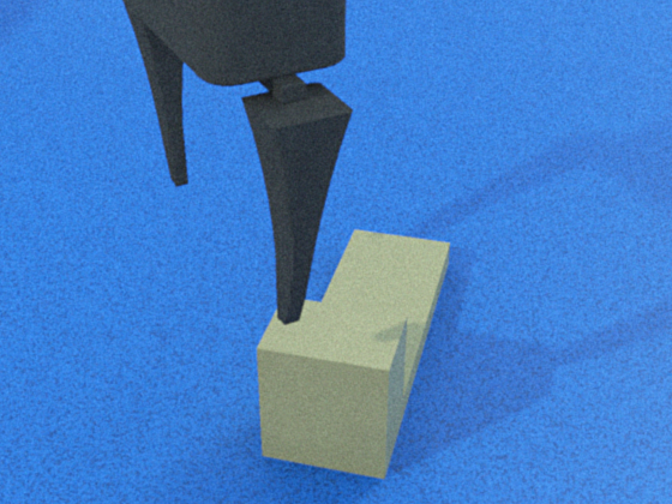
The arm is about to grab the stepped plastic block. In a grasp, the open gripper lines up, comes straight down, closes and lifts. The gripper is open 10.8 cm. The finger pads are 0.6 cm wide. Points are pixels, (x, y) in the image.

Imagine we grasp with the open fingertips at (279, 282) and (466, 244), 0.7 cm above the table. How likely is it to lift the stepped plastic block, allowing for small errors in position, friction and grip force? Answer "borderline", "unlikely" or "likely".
borderline
